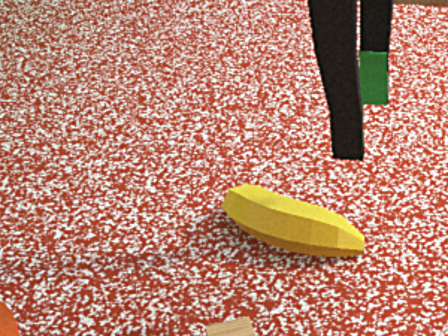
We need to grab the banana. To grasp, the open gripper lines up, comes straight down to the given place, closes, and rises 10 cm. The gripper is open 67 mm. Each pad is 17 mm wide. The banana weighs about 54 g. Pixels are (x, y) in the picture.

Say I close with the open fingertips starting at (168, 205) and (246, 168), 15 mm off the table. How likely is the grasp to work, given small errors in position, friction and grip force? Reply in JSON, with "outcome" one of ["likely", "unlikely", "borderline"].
{"outcome": "unlikely"}
